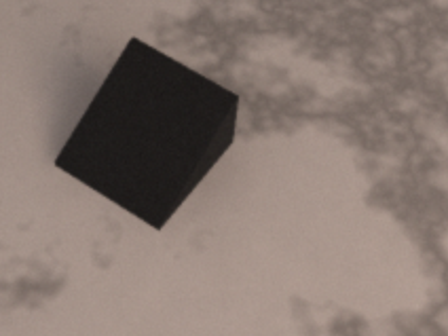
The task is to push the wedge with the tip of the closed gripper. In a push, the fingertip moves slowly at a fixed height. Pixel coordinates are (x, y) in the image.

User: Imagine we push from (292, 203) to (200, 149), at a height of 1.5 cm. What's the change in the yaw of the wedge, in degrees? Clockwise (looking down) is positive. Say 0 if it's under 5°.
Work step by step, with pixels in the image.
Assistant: In the image, it goes mostly left.
The center of mass is at (156, 126).
The push's line passes through the center of mass.
Pushing left, through the center of mass, slides it with almost no turn.
Answer: 0
